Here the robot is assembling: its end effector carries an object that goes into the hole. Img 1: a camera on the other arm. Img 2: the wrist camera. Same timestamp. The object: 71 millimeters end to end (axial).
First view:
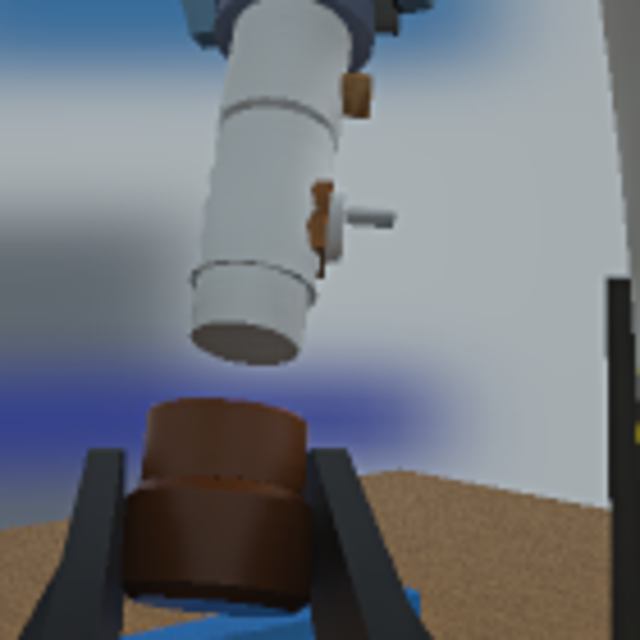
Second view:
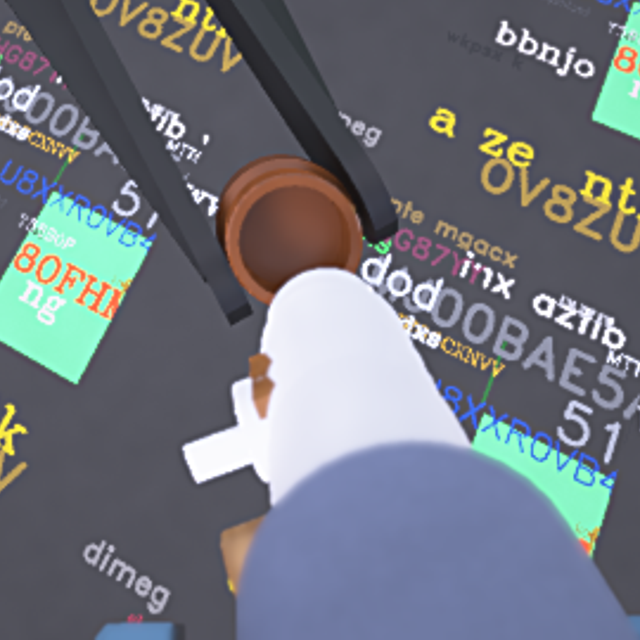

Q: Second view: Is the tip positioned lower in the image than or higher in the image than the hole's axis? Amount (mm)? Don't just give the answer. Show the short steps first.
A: Tip at [325, 324], hole at [294, 242]
Gap along the axis ≈ 12.8 mm
Pushed straight in, it lands at [313, 301]
Its miss has a component of 59.7 px toward the bottom of the picture
Scale that way ≈ 6.56 px/mm
Offset = 59.7 / 6.56 = 9.1 mm
Answer: 9.1 mm lower

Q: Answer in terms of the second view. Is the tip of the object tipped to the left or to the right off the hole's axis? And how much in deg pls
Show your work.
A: Tip at [325, 324]
50 mm back along its center line: [404, 582]
If it were straight, that would be at [422, 505]
The difference has a component of 16.8 px to the left
At about 13.07 px/mm, that's 16.8 / 13.07 = 1.3 mm
Its tail end leans asin(1.3 / 50) = 1° that way, so its tip points to the right
Answer: 1 deg right

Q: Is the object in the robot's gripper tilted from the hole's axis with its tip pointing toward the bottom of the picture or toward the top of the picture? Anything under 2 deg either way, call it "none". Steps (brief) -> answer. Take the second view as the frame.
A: Tip at [325, 324]
50 mm back along its center line: [404, 582]
If it were straight, that would be at [422, 505]
The difference has a component of 79.5 px toward the bottom of the picture
At about 13.37 px/mm, that's 79.5 / 13.37 = 5.9 mm
Its tail end leans asin(5.9 / 50) = 7° that way, so its tip points toward the top of the picture
Answer: Up

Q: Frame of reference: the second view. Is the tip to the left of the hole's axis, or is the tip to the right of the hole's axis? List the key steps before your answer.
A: Tip at [325, 324], hole at [294, 242]
Gap along the axis ≈ 12.8 mm
Pushed straight in, it lands at [313, 301]
Its miss has a component of 18.4 px to the right
Scale that way ≈ 6.5 px/mm
Offset = 18.4 / 6.5 = 2.8 mm
Answer: Right
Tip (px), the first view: [244, 344]
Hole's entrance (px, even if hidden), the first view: [227, 417]
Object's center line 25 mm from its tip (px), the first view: [268, 191]
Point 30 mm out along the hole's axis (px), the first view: [244, 206]
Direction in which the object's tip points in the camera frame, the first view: [-0.17, 0.88, -0.45]
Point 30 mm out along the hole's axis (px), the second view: [322, 286]
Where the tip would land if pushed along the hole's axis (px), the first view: [237, 433]

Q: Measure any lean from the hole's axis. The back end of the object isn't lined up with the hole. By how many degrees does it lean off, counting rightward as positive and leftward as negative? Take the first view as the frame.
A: +4°

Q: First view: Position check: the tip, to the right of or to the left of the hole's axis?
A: Right

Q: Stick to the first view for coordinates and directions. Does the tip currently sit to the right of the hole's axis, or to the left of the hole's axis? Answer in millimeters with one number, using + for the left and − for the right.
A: -1.5
